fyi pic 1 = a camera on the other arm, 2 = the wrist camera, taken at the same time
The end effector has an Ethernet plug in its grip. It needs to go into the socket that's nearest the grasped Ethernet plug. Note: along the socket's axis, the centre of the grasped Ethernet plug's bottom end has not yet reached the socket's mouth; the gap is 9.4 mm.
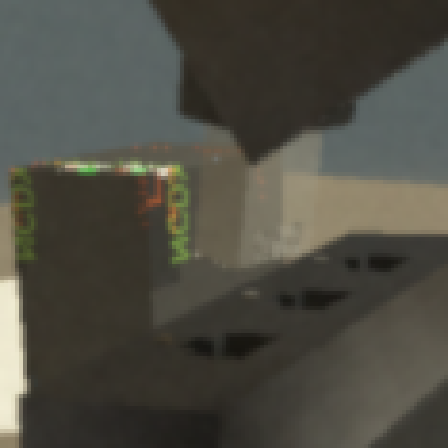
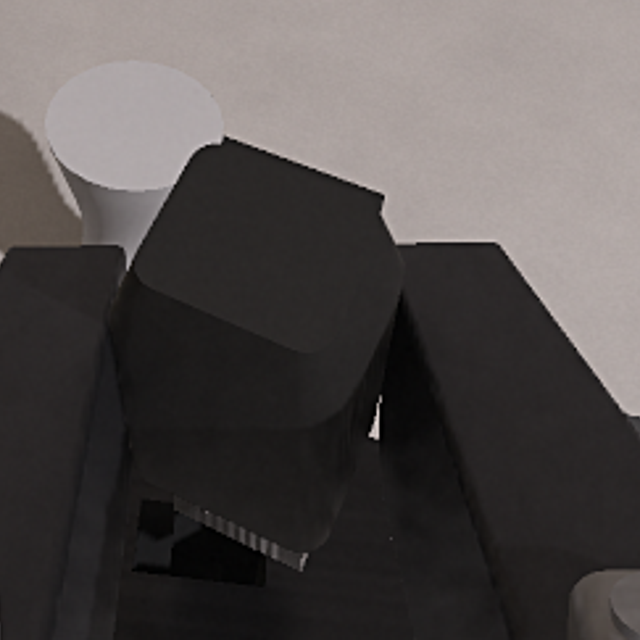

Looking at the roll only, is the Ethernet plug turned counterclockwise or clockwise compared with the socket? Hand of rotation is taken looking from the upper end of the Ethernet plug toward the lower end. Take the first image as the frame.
clockwise

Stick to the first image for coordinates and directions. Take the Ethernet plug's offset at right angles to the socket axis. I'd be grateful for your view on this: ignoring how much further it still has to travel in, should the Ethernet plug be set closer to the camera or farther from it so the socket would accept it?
closer

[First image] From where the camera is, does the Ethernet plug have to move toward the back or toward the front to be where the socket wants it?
front

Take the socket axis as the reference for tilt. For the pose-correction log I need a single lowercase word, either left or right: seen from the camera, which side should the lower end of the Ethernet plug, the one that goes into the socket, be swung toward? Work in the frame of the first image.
right

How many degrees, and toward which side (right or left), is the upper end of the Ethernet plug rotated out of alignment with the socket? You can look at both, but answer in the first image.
7° to the right

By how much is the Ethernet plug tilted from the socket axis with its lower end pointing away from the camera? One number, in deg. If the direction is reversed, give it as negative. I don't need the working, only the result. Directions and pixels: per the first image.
7

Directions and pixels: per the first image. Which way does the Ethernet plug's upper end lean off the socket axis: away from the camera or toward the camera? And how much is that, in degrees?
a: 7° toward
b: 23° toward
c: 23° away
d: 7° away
a
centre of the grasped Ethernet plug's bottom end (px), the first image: (252, 255)
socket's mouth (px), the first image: (233, 345)
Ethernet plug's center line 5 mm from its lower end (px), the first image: (256, 211)
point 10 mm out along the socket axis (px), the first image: (230, 255)
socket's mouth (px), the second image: (201, 542)
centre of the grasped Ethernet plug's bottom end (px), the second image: (252, 505)
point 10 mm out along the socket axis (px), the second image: (209, 485)
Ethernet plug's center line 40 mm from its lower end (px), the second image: (258, 275)
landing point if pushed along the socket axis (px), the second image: (243, 557)
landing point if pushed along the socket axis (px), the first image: (254, 338)
